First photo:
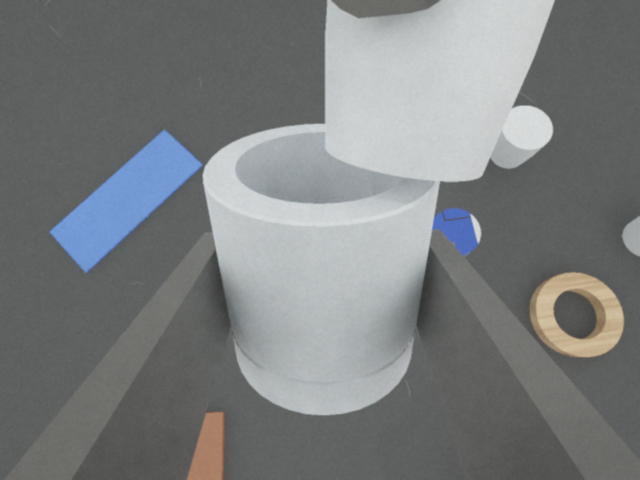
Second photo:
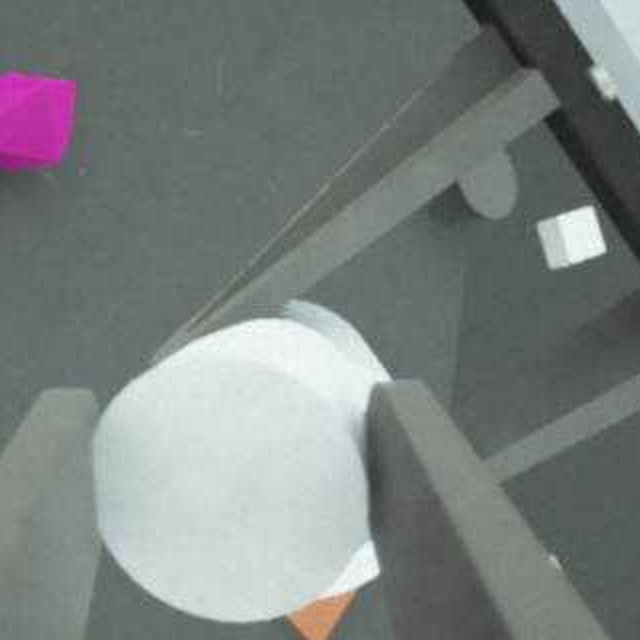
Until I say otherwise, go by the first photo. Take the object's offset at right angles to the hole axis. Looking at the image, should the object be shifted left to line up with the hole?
Yes
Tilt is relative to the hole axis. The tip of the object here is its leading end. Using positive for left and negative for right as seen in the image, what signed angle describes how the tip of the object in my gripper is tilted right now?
7°
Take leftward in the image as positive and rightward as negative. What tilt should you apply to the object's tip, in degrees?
-7°
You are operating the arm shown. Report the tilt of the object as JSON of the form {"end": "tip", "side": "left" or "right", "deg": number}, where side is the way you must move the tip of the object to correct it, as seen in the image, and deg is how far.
{"end": "tip", "side": "right", "deg": 7}
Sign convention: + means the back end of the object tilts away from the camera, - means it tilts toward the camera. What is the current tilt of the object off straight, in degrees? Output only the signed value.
+11
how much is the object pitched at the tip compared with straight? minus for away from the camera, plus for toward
+11°
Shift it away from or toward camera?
Away
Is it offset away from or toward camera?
Toward
